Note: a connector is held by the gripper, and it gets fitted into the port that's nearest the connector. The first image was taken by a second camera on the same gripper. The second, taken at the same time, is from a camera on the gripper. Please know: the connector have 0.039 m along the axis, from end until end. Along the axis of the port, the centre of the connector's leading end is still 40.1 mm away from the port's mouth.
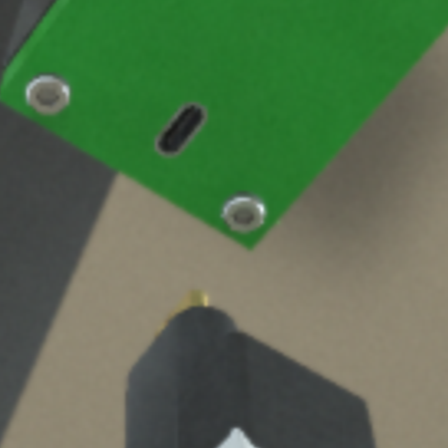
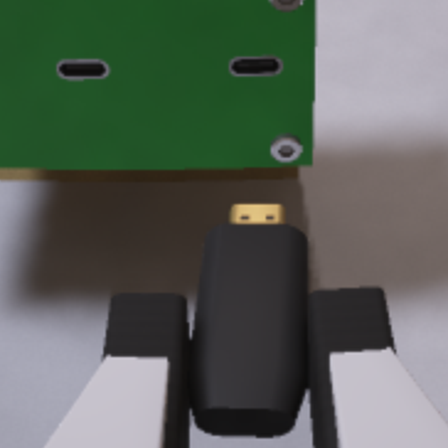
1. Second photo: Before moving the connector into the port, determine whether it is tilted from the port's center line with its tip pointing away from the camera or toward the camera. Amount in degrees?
0 degrees
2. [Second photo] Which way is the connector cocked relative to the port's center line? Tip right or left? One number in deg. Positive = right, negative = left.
4
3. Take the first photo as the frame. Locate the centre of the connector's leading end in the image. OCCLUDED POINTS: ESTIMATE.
[180, 315]
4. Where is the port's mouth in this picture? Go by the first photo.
[180, 129]
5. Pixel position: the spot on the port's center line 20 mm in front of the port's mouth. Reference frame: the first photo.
[179, 212]
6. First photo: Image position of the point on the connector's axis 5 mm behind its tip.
[182, 344]
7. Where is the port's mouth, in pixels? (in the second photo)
[255, 66]
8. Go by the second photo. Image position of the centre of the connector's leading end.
[258, 209]
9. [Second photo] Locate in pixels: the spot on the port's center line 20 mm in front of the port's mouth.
[259, 129]
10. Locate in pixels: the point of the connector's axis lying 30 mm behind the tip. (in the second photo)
[248, 365]
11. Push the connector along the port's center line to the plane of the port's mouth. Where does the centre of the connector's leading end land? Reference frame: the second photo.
[252, 66]
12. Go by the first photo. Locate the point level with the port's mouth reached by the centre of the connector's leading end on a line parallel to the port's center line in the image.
[183, 126]
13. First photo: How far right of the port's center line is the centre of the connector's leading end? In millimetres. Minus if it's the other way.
0
